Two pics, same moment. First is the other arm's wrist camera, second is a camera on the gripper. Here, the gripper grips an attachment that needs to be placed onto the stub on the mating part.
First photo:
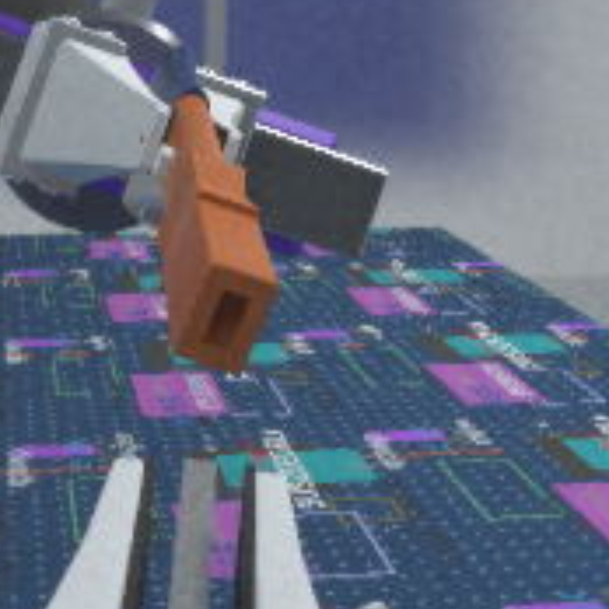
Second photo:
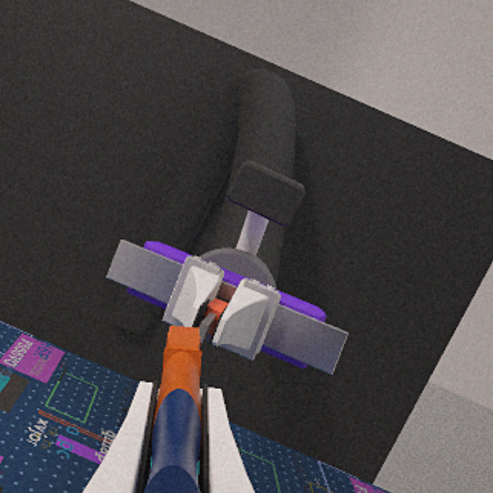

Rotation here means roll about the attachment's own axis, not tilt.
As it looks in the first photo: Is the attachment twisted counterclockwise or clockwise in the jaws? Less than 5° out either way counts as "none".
none
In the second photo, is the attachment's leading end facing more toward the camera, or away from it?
away
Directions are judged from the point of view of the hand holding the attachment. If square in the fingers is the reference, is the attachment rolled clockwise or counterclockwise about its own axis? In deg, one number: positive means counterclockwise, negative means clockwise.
0
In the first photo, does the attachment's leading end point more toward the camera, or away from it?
toward
